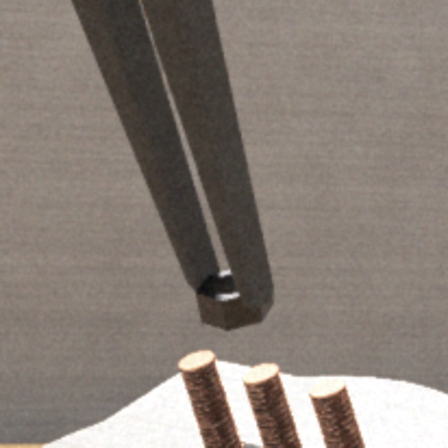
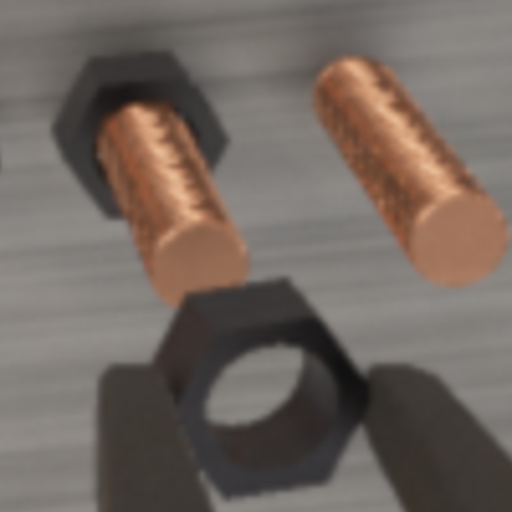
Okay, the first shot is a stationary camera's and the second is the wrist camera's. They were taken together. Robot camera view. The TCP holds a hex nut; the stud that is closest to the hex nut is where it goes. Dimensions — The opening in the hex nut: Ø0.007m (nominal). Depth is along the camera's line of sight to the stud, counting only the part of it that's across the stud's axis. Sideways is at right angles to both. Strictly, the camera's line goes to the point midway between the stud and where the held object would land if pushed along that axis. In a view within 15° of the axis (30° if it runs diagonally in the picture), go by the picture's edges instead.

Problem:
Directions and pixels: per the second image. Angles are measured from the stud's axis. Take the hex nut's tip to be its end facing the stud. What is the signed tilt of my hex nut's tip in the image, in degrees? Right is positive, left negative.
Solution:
-7°
